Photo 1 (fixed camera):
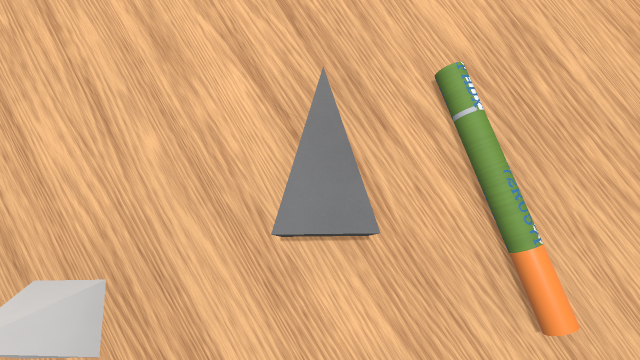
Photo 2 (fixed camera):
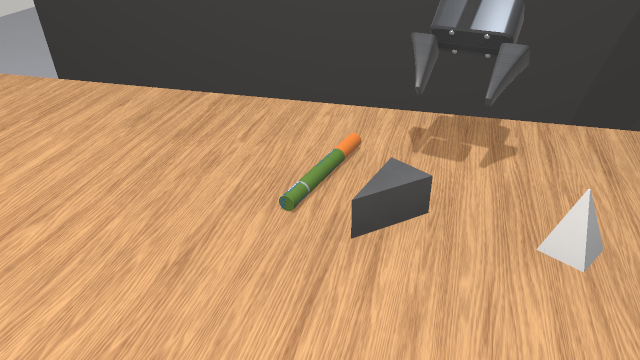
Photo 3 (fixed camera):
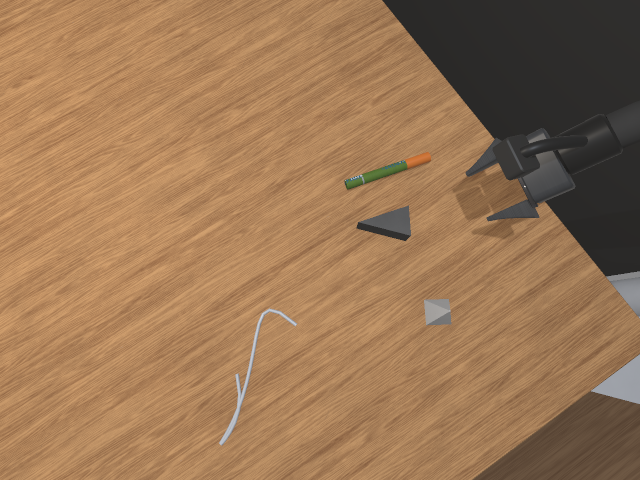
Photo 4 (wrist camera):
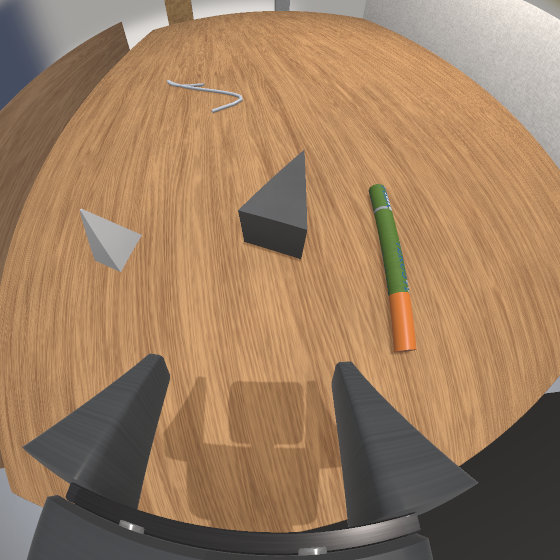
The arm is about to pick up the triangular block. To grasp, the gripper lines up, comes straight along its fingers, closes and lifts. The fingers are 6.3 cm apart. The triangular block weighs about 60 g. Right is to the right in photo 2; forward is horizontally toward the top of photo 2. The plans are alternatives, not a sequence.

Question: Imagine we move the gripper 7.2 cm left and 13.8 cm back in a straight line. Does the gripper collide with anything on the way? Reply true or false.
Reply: false

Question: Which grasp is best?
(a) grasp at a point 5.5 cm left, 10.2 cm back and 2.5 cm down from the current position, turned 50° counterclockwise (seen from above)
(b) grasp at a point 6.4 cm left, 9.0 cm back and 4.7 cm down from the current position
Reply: (b)

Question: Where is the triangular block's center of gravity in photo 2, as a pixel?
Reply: (391, 195)
